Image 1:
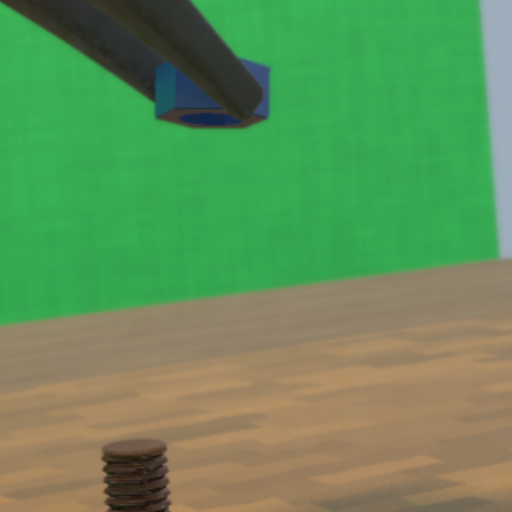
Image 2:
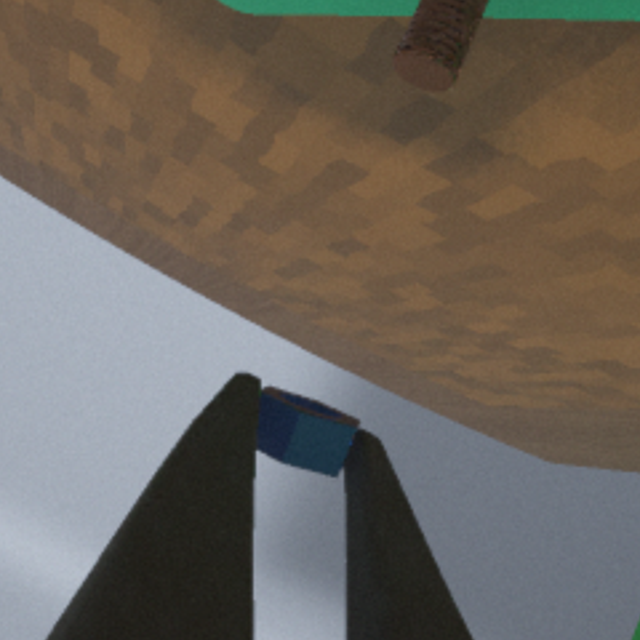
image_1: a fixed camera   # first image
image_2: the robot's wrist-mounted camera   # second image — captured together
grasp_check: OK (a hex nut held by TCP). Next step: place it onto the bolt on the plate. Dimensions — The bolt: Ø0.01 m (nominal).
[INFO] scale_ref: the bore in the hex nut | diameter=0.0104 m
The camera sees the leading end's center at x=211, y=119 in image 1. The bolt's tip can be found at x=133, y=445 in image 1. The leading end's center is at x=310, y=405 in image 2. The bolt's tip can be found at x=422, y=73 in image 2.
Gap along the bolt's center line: 46 mm
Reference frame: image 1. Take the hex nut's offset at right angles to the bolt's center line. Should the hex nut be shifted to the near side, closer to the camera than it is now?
Yes
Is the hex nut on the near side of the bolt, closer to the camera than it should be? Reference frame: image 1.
No
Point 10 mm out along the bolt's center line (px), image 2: x=396, y=131
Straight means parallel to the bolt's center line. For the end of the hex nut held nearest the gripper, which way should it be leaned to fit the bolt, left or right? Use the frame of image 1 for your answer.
left
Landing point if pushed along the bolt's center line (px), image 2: x=423, y=156
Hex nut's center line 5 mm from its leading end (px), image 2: x=299, y=434
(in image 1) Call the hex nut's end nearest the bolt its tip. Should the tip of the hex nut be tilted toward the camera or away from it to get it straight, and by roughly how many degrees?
Away from the camera, 11.8°
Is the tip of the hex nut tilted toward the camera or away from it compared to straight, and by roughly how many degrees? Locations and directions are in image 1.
Toward the camera, 11.8°
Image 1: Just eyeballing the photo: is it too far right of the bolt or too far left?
It's too far right.
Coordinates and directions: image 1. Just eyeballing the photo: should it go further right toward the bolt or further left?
It should go further left.
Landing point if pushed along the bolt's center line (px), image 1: x=232, y=410
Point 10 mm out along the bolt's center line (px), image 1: x=128, y=376
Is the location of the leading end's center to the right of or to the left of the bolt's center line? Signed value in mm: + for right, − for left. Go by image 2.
5
